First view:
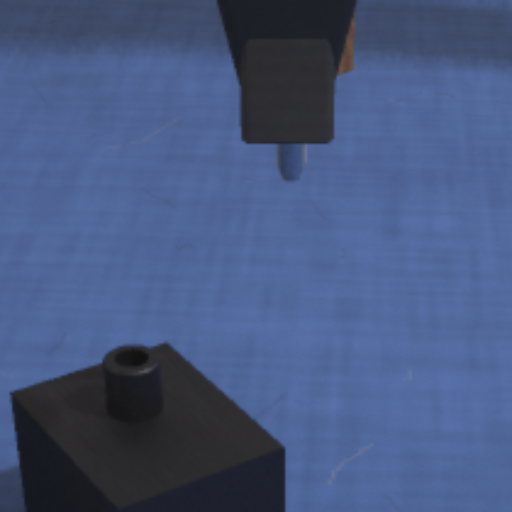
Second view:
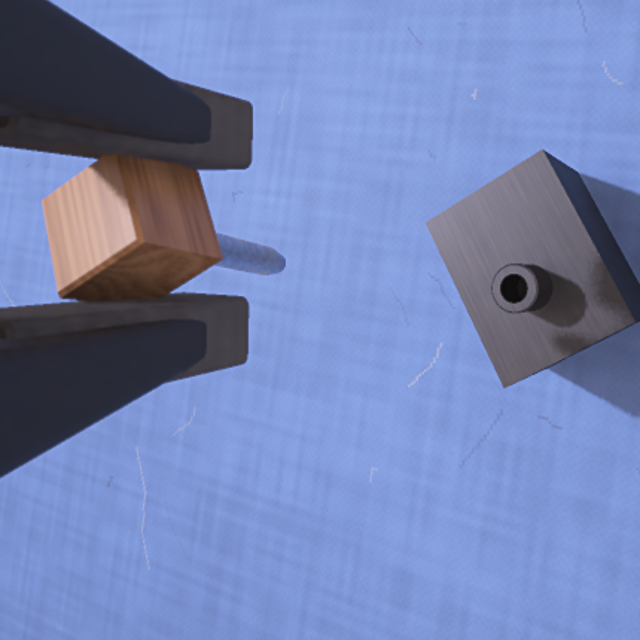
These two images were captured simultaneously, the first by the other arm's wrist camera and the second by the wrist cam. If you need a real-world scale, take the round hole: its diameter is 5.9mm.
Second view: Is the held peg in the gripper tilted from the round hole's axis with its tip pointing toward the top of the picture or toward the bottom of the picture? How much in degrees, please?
Down, 8°
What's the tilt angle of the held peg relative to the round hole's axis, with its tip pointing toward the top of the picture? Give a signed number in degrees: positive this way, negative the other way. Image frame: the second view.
-8
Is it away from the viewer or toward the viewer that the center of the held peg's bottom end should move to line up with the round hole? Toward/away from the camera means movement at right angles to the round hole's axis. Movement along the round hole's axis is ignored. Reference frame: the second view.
Toward
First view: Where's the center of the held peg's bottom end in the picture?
x=290, y=176
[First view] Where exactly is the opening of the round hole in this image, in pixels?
x=131, y=358
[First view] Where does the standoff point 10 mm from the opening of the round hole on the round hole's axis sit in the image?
x=127, y=307
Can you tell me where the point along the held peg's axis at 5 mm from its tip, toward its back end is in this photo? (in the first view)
x=291, y=149
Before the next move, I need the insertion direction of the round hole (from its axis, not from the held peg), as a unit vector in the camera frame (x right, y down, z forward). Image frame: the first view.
[-0.03, 0.82, 0.58]
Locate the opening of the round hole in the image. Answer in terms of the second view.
x=513, y=288
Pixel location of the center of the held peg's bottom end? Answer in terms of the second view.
x=278, y=264
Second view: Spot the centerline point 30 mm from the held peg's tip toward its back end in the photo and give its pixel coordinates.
x=102, y=222
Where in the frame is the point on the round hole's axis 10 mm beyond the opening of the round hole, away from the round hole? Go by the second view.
x=495, y=289
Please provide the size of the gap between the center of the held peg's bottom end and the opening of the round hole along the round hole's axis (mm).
35.3 mm
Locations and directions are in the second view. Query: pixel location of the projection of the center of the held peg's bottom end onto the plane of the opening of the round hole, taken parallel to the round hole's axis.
x=393, y=267
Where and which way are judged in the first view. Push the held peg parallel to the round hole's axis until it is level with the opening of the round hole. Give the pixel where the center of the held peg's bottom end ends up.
x=291, y=364
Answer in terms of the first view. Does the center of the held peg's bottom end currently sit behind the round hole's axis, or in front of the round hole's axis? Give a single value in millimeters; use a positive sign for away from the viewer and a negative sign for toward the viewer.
-3.6
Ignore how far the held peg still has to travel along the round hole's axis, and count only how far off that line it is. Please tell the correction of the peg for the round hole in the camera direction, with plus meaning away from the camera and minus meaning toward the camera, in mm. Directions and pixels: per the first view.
+3.6 mm
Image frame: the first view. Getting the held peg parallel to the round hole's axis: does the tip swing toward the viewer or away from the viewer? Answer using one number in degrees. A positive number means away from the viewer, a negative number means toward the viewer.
-8
